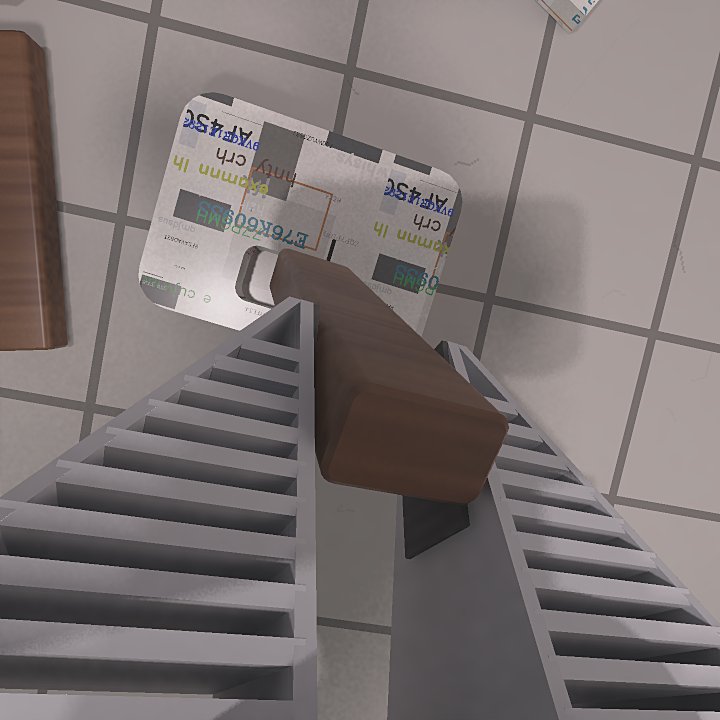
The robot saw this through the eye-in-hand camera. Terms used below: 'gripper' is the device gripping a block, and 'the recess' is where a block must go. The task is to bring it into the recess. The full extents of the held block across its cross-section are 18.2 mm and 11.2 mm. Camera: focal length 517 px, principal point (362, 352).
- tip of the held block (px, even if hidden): (310, 279)
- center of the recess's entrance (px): (280, 282)
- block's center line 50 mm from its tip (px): (354, 348)
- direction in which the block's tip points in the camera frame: [-0.23, -0.34, 0.91]
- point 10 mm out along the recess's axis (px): (278, 280)
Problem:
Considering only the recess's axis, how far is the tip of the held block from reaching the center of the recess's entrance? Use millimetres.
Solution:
Can't tell exactly when looking along the axis: probably 1 to 15 mm. A look from the side would settle it.
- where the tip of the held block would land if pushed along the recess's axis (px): (310, 280)
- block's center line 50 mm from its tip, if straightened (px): (308, 265)
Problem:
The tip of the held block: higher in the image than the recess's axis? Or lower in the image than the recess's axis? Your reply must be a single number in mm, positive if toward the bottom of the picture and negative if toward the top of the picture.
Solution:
-0.4
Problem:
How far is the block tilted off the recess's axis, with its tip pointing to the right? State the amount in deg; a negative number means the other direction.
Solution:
-8
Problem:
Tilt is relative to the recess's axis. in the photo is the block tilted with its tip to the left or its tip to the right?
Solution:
left
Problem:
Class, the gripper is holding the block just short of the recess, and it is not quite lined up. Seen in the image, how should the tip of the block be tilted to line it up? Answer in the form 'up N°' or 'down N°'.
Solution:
down 14°
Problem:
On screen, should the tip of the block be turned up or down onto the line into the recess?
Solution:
down
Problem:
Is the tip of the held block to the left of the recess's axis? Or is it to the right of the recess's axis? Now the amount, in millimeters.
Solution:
right, 7.6 mm
